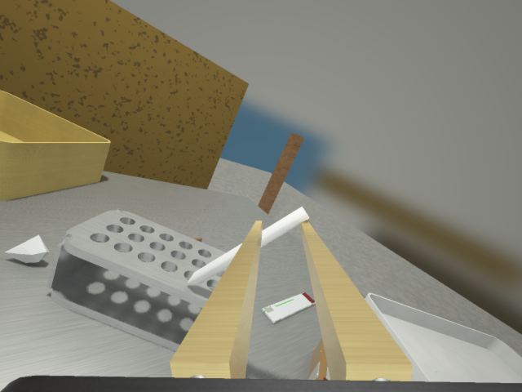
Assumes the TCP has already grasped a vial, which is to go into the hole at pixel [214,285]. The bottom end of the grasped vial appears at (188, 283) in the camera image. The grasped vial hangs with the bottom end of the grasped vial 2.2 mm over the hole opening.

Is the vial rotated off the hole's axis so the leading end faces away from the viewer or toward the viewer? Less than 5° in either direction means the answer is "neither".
neither
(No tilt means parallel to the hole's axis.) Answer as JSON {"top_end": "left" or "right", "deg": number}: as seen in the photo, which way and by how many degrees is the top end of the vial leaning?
{"top_end": "right", "deg": 32}
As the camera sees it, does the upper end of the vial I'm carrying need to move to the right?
No
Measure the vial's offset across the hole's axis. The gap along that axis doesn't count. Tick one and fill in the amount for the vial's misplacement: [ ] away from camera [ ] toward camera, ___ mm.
Toward camera, 11 mm
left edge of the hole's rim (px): (206, 282)
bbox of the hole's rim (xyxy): [206, 279, 222, 291]
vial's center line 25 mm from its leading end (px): (218, 265)
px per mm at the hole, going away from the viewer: 0.9
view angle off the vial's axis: 57°
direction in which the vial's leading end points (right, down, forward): [-0.83, 0.53, 0.17]
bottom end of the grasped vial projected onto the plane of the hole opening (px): (187, 285)
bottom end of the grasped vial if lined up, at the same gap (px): (215, 282)
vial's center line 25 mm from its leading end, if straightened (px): (201, 252)
